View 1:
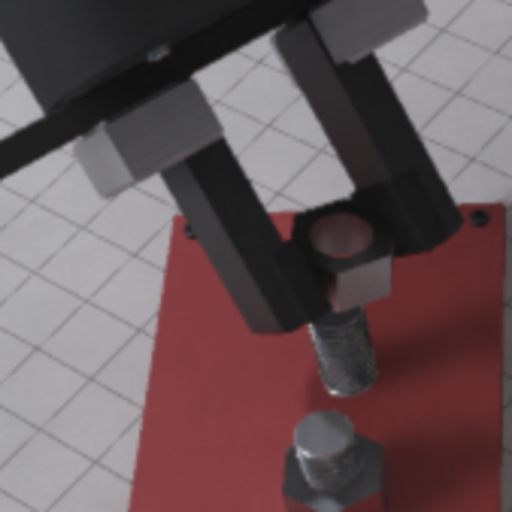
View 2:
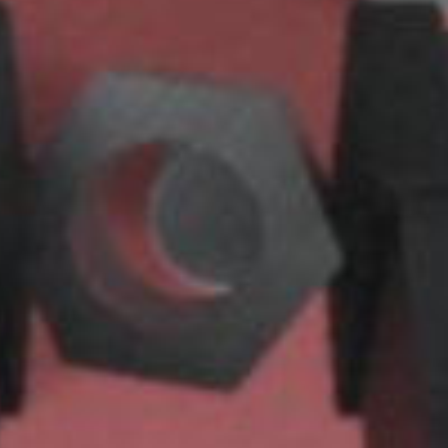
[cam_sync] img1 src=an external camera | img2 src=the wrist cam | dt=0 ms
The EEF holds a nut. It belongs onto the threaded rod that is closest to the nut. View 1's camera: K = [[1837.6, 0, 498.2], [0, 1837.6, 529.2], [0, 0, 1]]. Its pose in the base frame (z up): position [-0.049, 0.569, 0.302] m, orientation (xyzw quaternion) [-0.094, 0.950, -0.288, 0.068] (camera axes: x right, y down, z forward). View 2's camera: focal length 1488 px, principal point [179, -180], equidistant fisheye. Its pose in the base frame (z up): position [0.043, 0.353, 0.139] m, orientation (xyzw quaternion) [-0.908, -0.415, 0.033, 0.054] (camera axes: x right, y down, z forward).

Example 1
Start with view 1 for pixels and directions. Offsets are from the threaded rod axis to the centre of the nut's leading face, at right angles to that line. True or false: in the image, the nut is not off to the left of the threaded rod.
True
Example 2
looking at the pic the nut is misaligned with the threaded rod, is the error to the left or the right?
to the right
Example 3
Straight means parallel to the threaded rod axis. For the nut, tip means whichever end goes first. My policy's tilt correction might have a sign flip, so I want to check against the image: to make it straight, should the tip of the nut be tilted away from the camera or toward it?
The tip should be tilted away from the camera.
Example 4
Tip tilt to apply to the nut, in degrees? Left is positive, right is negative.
-6.9°
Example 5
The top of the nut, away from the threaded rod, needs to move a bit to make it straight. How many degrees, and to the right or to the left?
6.9° to the left
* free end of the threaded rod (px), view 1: [334, 306]
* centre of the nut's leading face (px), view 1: [343, 274]
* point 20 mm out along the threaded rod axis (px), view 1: [318, 237]
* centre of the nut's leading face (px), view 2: [190, 210]
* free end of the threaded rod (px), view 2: [225, 217]
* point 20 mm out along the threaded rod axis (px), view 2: [231, 261]
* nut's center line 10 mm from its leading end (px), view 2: [166, 234]
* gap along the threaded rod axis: 9.0 mm
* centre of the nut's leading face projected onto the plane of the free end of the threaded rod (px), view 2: [190, 194]
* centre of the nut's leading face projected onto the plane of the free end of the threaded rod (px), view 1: [349, 305]
